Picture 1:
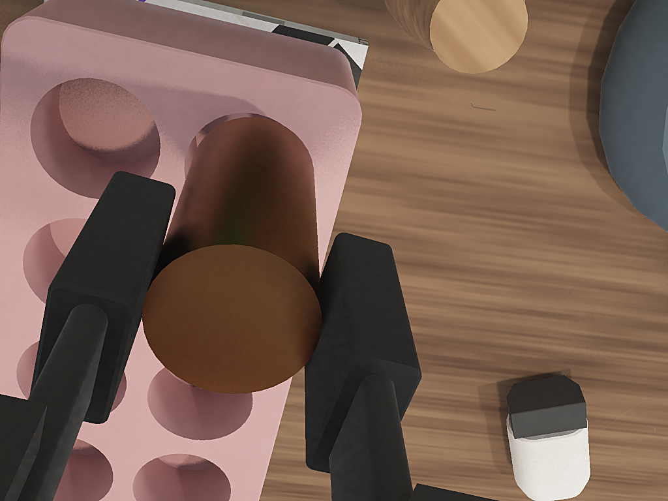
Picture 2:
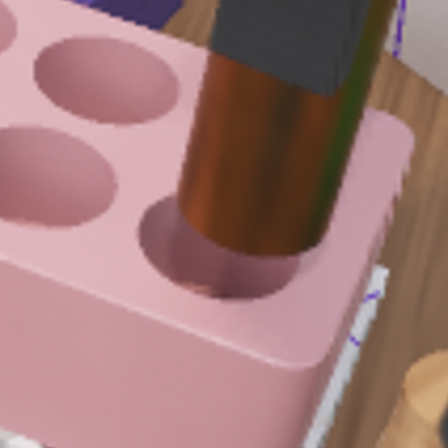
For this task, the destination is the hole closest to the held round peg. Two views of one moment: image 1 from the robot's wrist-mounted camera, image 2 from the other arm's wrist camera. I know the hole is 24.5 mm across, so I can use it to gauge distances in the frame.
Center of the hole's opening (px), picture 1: (246, 172)
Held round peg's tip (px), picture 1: (253, 176)
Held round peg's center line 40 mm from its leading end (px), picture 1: (237, 287)
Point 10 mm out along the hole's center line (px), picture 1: (243, 192)
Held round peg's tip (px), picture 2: (253, 205)
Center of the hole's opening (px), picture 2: (218, 243)
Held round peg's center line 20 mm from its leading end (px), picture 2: (283, 92)
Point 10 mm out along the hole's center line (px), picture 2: (232, 191)
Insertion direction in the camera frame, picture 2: [-0.16, 0.78, 0.60]
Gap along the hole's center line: 9.8 mm
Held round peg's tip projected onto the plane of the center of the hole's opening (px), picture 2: (239, 256)
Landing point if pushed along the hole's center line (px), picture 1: (255, 156)

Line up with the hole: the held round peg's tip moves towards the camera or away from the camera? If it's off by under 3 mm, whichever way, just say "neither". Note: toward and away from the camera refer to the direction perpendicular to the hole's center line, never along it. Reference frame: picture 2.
neither

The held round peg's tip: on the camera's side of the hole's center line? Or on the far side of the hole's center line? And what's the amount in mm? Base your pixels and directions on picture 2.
Camera's side, 1.6 mm

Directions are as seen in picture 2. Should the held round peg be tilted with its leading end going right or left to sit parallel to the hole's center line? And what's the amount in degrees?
0°

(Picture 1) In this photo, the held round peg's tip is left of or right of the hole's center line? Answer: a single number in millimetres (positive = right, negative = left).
1.3

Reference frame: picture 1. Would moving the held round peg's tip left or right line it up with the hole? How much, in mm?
Left, 1.3 mm
